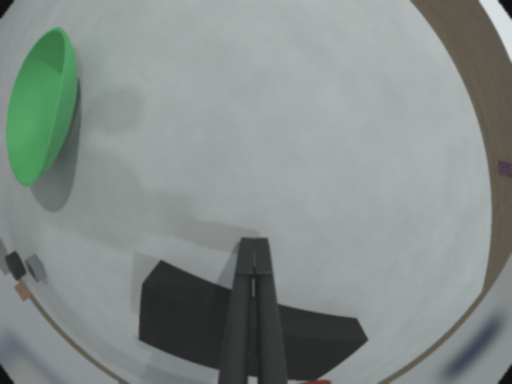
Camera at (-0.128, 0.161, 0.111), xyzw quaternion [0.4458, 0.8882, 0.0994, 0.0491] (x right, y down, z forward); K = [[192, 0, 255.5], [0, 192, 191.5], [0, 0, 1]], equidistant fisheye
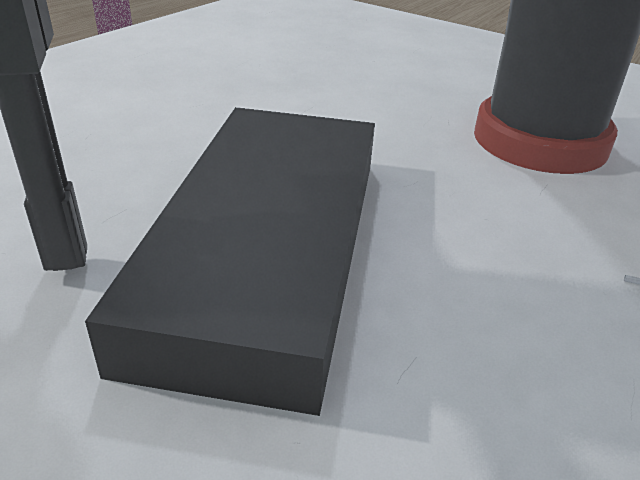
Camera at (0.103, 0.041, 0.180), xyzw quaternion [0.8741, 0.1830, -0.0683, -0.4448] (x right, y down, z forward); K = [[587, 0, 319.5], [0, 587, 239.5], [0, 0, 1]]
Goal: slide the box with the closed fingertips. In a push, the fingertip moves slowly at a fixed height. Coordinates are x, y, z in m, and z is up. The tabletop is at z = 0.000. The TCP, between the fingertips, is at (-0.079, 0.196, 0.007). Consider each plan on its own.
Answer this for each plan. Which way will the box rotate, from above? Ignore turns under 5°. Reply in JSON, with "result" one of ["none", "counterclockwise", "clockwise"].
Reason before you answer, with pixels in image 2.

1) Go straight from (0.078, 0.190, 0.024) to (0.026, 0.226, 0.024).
Center of mass: (267, 223)
Path: (392, 347) to (302, 253)
Looking along the push, its line passes 0.003 m left of the center of mass.
The fingertip meets that side 48° from head-on, so it slides along it, and the force ends up left of the center of mass.
That turns it clockwise.
Answer: {"result": "clockwise"}

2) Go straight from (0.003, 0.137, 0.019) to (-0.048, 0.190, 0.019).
Center of mass: (267, 223)
Path: (130, 395) to (108, 263)
Looking along the push, its line passes 0.074 m left of the center of mass.
Pushing on the left turns it clockwise.
Answer: {"result": "clockwise"}

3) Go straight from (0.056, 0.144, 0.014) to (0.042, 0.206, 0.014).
Center of mass: (267, 223)
Path: (284, 442) to (318, 309)
Looking along the push, its line passes 0.034 m right of the center of mass.
Pushing on the right turns it counterclockwise.
Answer: {"result": "counterclockwise"}

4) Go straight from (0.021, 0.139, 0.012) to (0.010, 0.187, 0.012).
Center of mass: (267, 223)
Path: (183, 422) to (226, 320)
Looking along the push, its line passes 0.001 m left of the center of mass.
That leaves almost no lever to turn it.
Answer: {"result": "none"}

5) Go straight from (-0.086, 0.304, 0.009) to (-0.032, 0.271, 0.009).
Center of mass: (267, 223)
Path: (184, 151) to (236, 200)
Looking along the push, its line passes 0.002 m left of the center of mass.
The fingertip meets that side 45° from head-on, so it slides along it, and the force ends up left of the center of mass.
That turns it clockwise.
Answer: {"result": "clockwise"}
